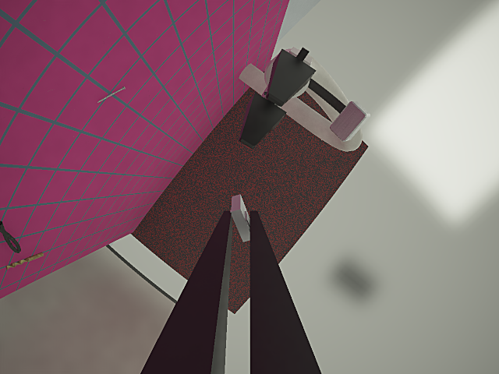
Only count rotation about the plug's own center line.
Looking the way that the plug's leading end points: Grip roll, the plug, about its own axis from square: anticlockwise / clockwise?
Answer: Anticlockwise
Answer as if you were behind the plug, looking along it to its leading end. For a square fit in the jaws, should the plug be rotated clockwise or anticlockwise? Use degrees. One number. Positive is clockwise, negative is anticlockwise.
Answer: 18
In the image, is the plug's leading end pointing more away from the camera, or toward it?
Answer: Away
